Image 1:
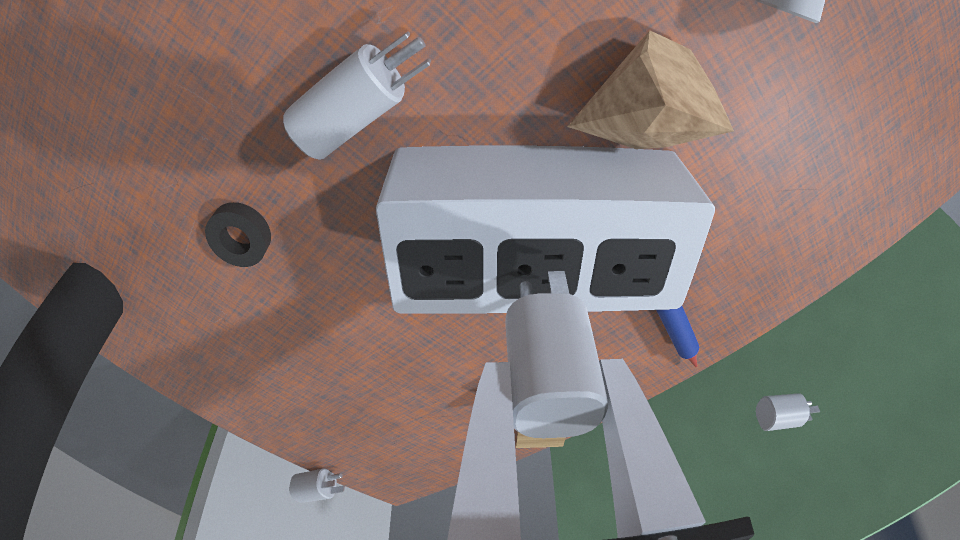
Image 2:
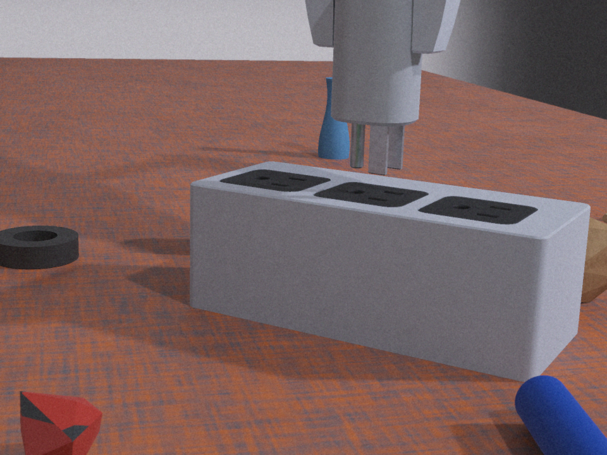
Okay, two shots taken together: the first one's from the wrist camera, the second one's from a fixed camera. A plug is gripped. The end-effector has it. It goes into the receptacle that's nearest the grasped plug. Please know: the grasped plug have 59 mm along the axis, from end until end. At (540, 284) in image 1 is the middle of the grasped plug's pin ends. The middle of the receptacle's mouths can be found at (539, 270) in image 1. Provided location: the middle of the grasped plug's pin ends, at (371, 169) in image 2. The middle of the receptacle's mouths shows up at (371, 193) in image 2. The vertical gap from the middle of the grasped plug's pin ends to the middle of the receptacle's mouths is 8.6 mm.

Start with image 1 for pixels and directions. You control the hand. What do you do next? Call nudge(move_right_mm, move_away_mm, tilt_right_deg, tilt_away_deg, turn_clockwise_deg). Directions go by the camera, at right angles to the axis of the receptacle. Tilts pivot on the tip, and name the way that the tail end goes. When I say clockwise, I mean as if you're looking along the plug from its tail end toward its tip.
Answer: nudge(0.2, 0.0, 0, 0, 0)
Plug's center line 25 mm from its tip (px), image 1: (548, 333)
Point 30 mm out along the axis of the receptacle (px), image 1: (547, 326)
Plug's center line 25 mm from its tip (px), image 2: (375, 96)
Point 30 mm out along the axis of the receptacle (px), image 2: (375, 107)
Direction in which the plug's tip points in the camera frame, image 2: [-0.03, 0.97, 0.25]
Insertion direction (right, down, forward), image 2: [-0.03, 0.97, 0.24]
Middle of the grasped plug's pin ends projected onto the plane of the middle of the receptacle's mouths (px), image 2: (370, 193)
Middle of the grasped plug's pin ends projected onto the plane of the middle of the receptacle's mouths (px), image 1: (538, 270)
